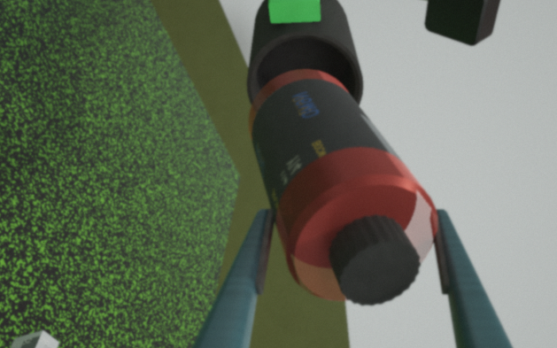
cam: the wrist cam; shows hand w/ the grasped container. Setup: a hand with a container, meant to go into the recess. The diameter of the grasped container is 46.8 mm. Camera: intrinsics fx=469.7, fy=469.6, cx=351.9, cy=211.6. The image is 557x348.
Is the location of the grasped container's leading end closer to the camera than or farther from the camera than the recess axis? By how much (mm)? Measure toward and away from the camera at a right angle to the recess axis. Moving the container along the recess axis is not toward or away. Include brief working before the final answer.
Leading end at [302, 120], recess at [306, 89]
Gap along the axis ≈ 29.7 mm
Pushed straight in, it lands at [300, 88]
Its miss has a component of 1.1 px closer to the camera
Scale that way ≈ 1.9 px/mm
Offset = 1.1 / 1.9 = 0.6 mm
Answer: Closer, 0.6 mm
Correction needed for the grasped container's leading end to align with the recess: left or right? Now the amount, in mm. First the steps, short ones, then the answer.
Leading end at [302, 120], recess at [306, 89]
Gap along the axis ≈ 29.7 mm
Pushed straight in, it lands at [300, 88]
Its miss has a component of 5.6 px left
Scale that way ≈ 2.08 px/mm
Offset = 5.6 / 2.08 = 2.7 mm
Answer: Right, 2.7 mm
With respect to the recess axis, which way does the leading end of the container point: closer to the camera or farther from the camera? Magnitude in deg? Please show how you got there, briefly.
Leading end at [302, 120]
50 mm back along its center line: [331, 179]
If it were straight, that would be at [305, 193]
The difference has a component of 11.1 px closer to the camera
At about 2.19 px/mm, that's 11.1 / 2.19 = 5.1 mm
Its back end leans asin(5.1 / 50) = 6° that way, so its leading end points farther from the camera
Answer: Farther, 6°
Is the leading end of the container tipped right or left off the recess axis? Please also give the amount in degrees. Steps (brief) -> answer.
Leading end at [302, 120]
50 mm back along its center line: [331, 179]
If it were straight, that would be at [305, 193]
The difference has a component of 26.9 px right
At about 2.81 px/mm, that's 26.9 / 2.81 = 9.6 mm
Its back end leans asin(9.6 / 50) = 11° that way, so its leading end points left
Answer: Left, 11°
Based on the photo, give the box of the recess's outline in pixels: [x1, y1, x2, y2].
[254, 39, 355, 132]
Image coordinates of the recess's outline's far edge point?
[308, 132]
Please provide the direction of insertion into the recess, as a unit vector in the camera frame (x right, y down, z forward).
[-0.11, -0.67, 0.74]
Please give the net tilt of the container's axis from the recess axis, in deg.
13°
